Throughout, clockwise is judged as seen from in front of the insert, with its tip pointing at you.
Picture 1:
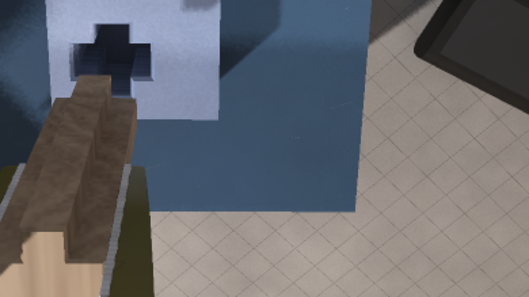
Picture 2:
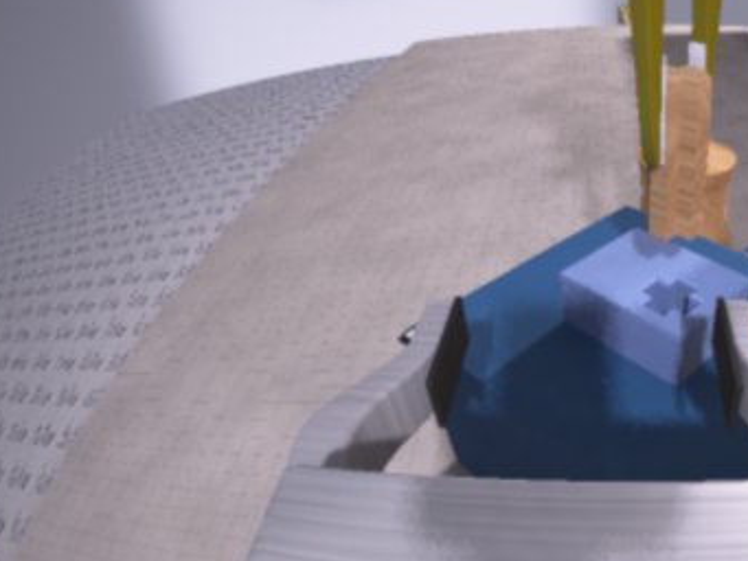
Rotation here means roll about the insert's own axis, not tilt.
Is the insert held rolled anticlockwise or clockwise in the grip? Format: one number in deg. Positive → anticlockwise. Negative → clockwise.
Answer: 0
